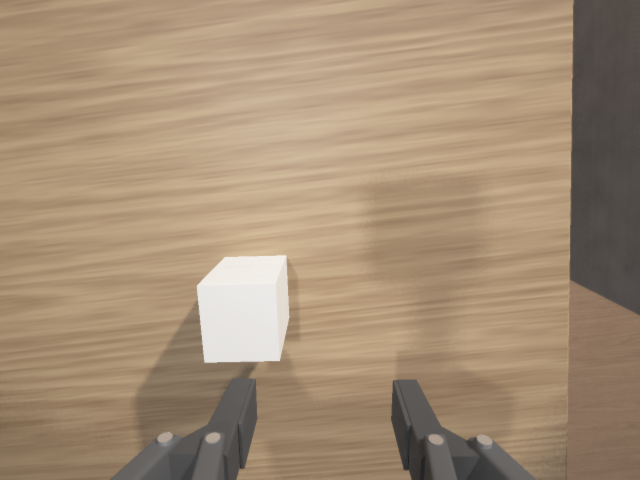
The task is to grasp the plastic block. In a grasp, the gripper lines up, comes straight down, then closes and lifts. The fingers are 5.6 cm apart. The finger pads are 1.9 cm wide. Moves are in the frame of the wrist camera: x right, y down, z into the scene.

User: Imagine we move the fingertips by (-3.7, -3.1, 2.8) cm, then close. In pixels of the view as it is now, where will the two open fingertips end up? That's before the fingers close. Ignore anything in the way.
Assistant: (189, 311) and (304, 312)

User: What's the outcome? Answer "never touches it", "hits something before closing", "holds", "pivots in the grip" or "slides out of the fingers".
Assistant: holds

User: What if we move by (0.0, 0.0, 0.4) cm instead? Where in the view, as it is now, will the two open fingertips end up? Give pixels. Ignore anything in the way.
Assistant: (258, 395) and (390, 396)

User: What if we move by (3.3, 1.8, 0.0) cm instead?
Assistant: (335, 443) and (471, 444)
